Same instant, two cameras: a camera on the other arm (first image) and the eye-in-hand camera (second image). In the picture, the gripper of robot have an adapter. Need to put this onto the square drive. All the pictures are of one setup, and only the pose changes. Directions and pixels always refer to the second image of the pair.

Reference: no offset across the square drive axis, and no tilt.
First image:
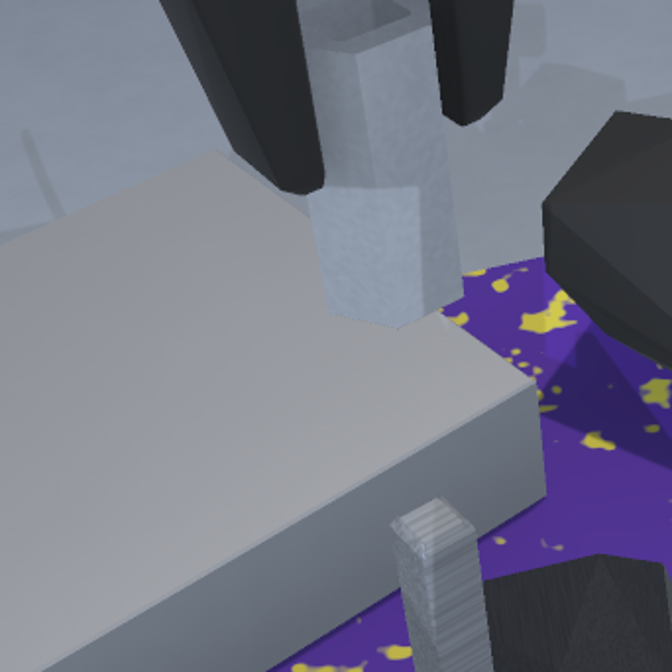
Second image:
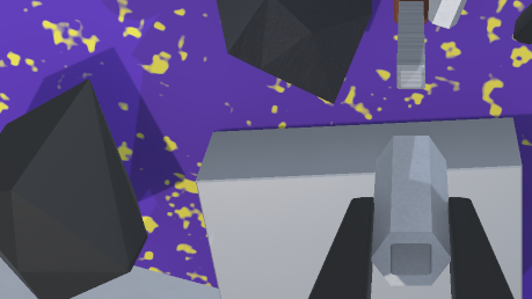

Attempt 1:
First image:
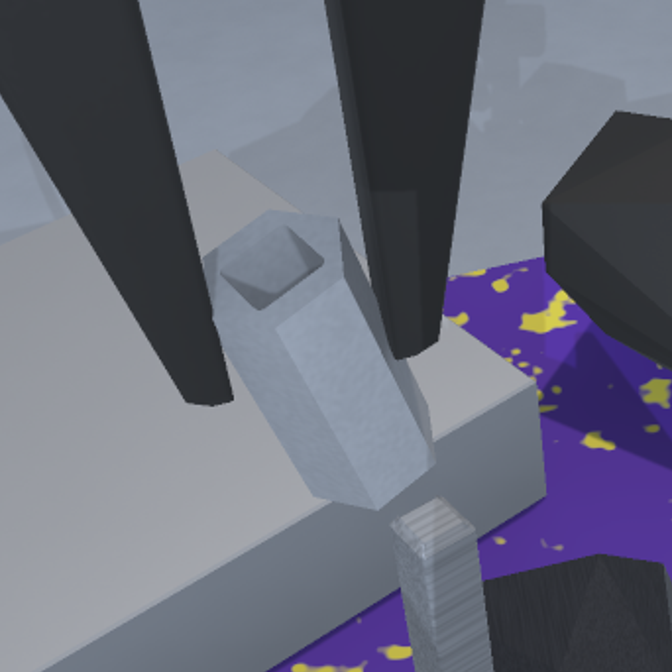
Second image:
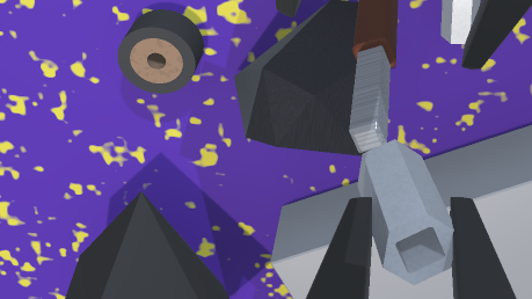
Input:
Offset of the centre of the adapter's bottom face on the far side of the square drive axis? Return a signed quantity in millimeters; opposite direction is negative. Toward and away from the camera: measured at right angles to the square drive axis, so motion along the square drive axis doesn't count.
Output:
-2.4

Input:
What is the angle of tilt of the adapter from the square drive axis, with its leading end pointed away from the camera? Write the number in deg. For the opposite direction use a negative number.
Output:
9

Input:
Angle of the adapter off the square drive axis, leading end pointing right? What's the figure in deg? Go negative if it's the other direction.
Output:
-12
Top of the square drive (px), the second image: (367, 140)

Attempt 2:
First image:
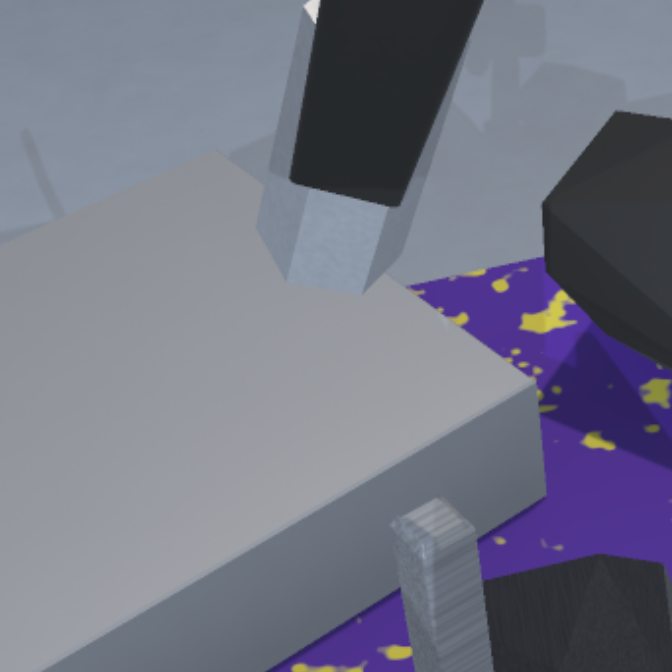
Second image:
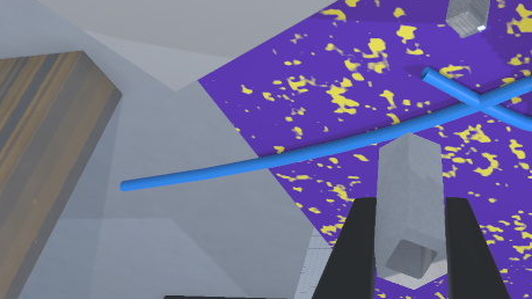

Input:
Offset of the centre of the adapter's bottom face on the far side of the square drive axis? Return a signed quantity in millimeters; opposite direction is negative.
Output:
7.5

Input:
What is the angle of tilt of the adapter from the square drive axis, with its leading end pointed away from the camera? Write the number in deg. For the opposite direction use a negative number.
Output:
22

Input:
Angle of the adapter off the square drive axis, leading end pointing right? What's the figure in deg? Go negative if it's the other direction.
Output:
-8
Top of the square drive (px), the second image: (465, 28)

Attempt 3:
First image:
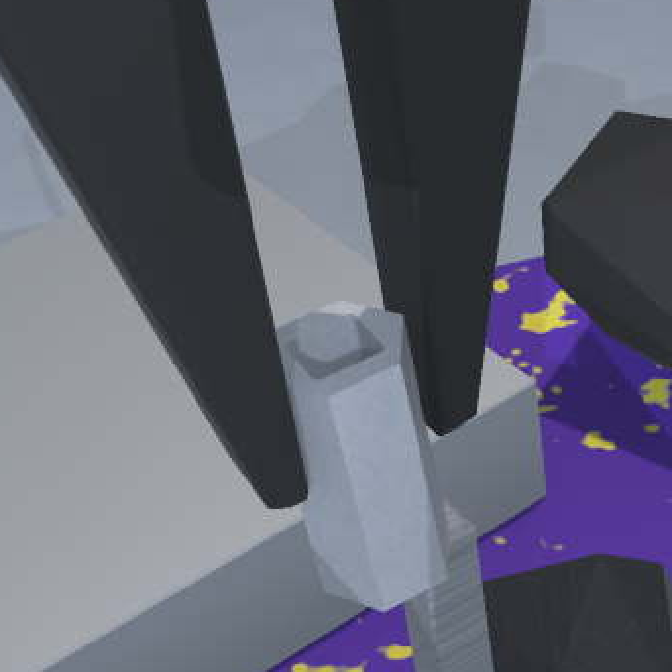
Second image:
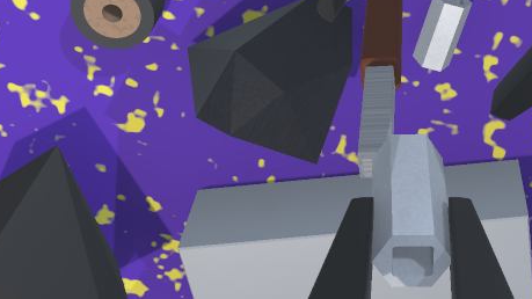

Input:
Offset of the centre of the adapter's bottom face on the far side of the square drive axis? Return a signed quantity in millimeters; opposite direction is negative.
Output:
-3.1

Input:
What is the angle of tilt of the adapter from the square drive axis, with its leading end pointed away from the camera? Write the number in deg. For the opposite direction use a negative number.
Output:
-2

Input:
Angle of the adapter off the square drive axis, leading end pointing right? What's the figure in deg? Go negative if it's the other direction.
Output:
-2
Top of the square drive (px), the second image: (374, 167)

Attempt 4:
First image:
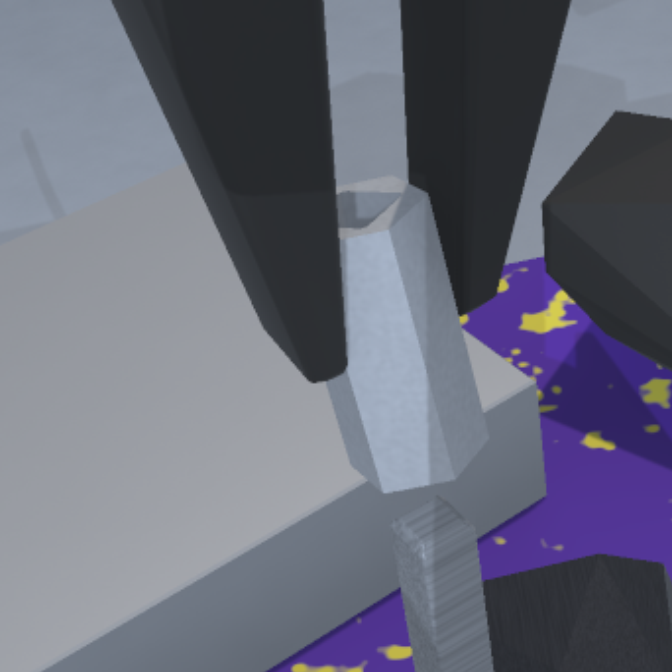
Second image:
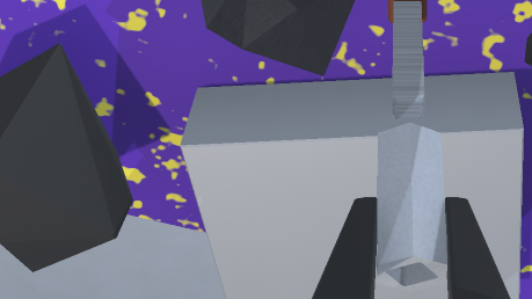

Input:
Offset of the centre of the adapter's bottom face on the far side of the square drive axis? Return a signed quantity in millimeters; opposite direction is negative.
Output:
0.1

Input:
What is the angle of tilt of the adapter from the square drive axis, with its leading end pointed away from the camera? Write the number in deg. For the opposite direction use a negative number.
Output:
-11

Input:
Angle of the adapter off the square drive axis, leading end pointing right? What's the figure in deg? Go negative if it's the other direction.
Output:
-1
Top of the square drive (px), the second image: (408, 109)

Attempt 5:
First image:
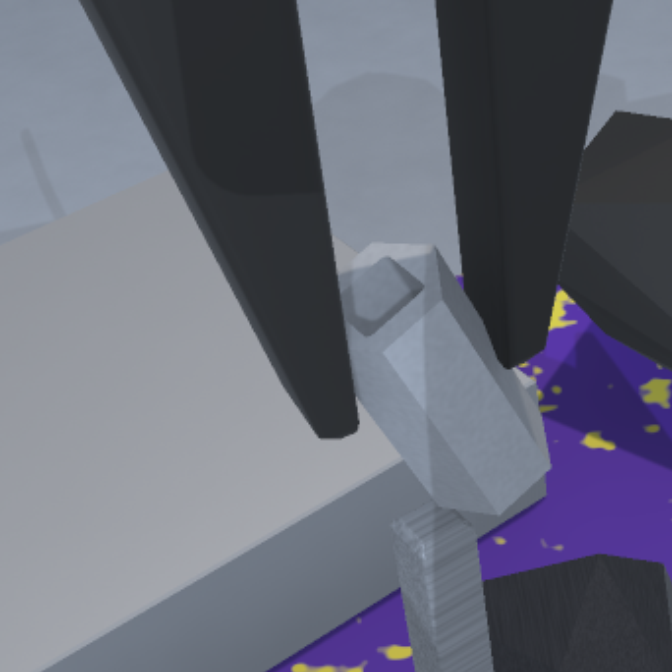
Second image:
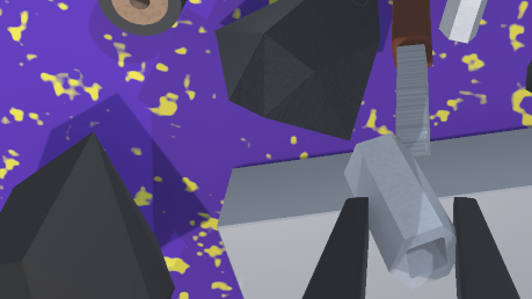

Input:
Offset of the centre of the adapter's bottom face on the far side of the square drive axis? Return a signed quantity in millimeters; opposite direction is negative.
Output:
-0.3

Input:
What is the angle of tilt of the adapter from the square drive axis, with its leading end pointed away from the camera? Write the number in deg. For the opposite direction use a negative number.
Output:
1

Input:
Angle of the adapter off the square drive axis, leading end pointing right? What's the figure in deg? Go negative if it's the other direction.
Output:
-20
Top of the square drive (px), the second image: (413, 147)
